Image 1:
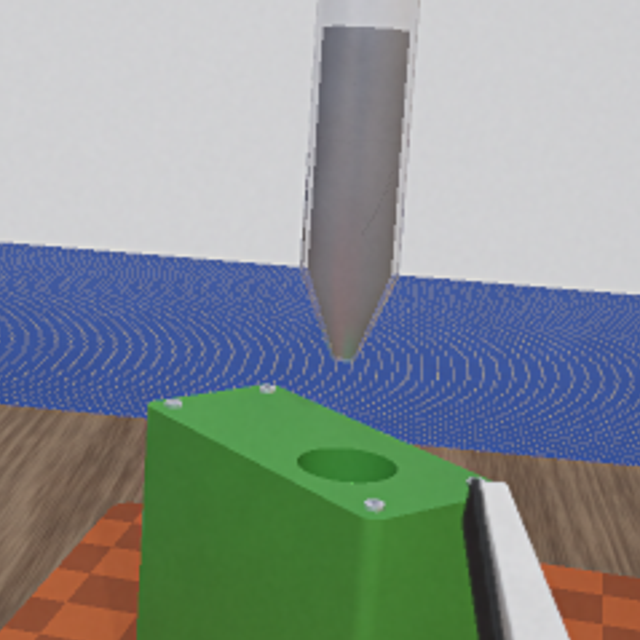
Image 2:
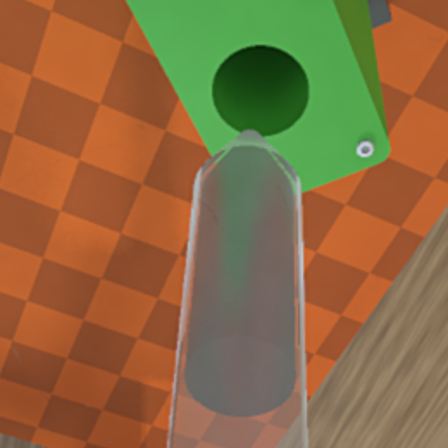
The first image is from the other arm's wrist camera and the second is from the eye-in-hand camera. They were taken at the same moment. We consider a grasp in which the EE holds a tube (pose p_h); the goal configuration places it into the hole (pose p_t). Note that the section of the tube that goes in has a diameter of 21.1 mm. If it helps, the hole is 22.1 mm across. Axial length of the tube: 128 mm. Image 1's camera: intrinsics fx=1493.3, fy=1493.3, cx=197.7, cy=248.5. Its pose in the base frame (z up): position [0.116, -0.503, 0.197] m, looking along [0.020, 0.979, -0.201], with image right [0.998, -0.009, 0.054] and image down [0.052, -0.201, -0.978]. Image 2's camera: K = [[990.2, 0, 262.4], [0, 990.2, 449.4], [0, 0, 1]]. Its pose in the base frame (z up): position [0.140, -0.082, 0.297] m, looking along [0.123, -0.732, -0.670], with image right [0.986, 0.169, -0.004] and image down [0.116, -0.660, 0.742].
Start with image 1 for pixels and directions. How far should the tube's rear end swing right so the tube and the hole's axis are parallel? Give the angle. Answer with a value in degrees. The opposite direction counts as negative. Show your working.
Tip at (343, 358)
50 mm back along its center line: (359, 129)
If it were straight, that would be at (361, 129)
The difference has a component of 1.6 px left
At about 4.8 px/mm, that's 1.6 / 4.8 = 0.3 mm
Its rear end leans asin(0.3 / 50) = 0° that way
=> 0

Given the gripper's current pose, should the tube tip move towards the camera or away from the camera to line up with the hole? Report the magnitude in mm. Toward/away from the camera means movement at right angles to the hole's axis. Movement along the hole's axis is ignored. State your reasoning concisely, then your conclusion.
Image 1: tip at (343, 358), hole at (347, 464)
Image 2: tip at (249, 141), hole at (260, 92)
Let g be the gap along the axis, d the offset away from image 1's camera, and s the offset to the right in image 1
s ≈ -2.6 mm
In image 1 it looks 22.5 mm out along the axis: 0.94 g + 0.33 d = 22.5
In image 2 it looks 9.6 mm out along the axis: 0.47 g - 0.85 d + 0.25 s = 9.6
Solving: g = 23.6 mm, d = 1.0 mm
=> 1.0 mm towards

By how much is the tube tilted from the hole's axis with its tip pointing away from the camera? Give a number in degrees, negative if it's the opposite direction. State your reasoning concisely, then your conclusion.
If it were straight, the tube would be seen about 75° from end-on
It's seen about 74° from end-on
Its rear end leans 75 - 74 = 1° towards the camera, so its tip points away from the camera
=> 1

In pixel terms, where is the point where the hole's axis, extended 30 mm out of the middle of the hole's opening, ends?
(357, 332)

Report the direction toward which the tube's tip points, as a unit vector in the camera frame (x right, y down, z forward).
[-0.05, 0.98, 0.21]

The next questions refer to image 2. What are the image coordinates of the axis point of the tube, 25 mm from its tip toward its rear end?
(246, 211)

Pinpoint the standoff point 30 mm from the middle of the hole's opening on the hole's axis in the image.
(259, 165)

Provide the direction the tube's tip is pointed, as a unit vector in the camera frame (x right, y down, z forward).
[0.01, -0.75, 0.67]

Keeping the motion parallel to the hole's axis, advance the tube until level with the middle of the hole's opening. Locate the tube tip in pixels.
(251, 85)

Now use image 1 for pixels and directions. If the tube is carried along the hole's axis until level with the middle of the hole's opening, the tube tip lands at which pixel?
(335, 462)

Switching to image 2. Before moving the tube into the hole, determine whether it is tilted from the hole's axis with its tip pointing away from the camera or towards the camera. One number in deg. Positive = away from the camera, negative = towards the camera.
0

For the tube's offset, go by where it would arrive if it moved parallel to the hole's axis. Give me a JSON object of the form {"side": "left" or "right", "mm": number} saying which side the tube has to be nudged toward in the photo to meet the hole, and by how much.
{"side": "right", "mm": 2.2}
